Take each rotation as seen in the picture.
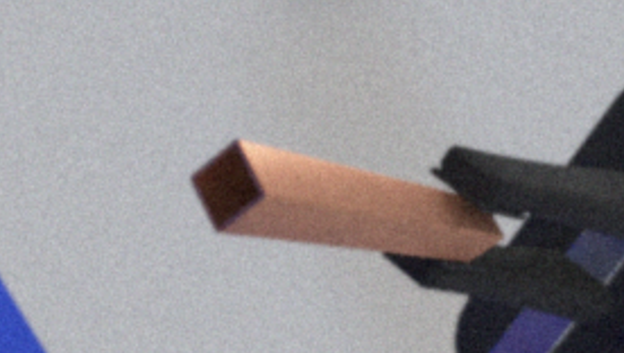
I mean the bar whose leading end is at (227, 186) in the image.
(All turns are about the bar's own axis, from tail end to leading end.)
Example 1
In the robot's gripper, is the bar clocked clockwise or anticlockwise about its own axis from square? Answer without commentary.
clockwise

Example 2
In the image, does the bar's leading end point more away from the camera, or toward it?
toward
